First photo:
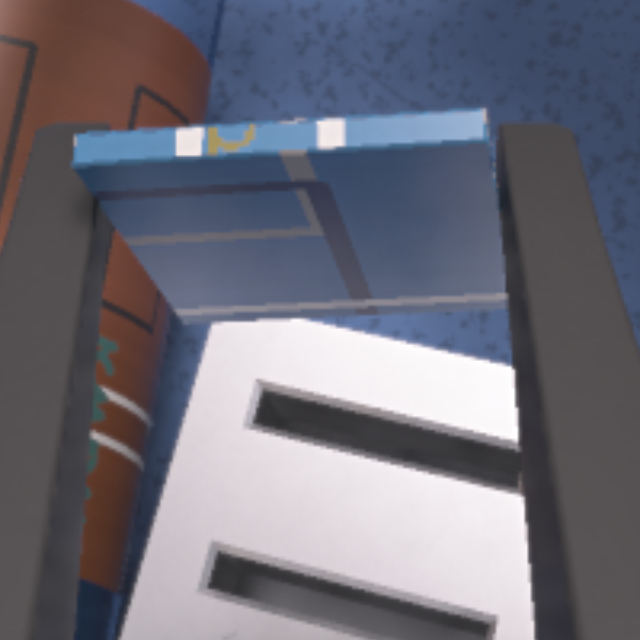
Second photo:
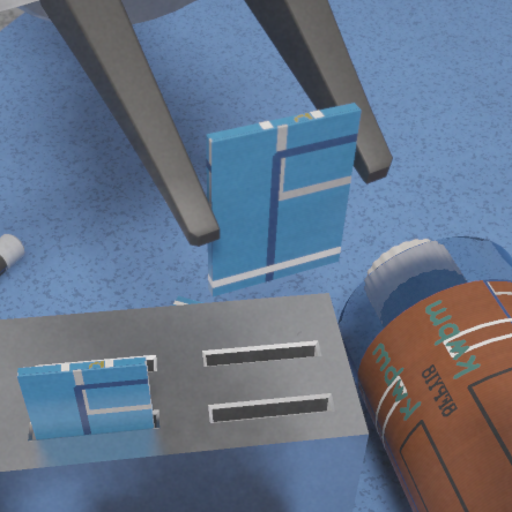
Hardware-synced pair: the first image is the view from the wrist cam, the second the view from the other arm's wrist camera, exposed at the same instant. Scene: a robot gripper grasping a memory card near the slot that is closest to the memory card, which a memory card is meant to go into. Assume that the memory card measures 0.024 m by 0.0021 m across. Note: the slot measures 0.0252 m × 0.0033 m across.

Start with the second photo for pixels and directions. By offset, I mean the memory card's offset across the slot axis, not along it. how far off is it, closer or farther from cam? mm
closer, 1.3 mm

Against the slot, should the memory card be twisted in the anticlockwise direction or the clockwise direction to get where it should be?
clockwise

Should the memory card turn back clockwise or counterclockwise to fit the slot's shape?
clockwise

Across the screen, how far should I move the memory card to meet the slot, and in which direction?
0.8 mm to the right

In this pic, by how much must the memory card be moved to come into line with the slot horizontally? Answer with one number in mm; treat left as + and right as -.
-0.8 mm
